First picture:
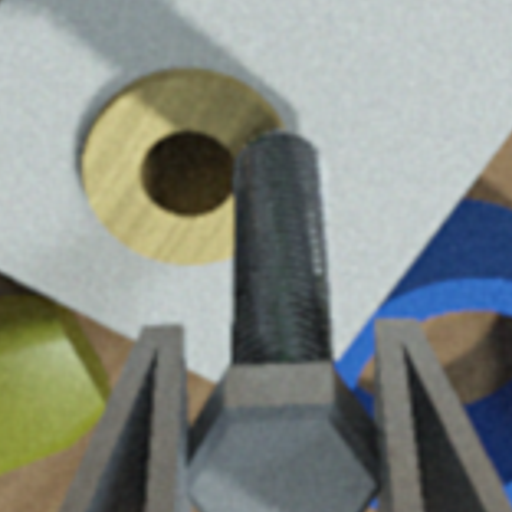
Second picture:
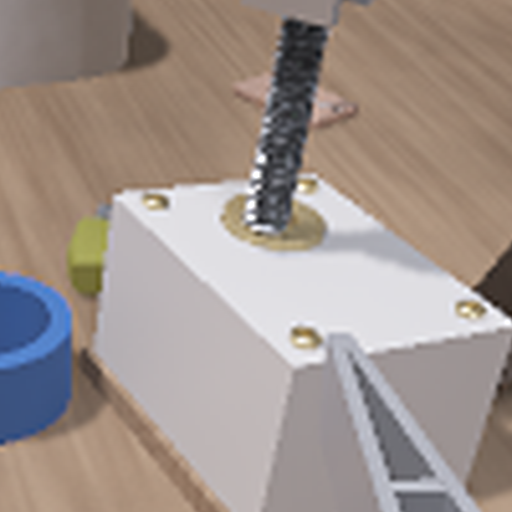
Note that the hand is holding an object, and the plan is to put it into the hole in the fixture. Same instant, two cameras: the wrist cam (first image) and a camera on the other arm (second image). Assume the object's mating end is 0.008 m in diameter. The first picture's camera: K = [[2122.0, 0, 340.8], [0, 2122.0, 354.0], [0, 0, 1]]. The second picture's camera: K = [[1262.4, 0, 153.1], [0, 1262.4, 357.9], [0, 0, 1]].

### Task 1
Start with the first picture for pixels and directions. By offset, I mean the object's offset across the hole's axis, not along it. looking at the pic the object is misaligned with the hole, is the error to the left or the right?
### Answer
to the right

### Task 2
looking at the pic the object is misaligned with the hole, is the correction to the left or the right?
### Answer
to the left

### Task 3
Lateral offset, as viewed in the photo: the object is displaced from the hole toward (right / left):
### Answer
Right

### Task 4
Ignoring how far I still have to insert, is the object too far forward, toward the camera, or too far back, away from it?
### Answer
It's too far forward.
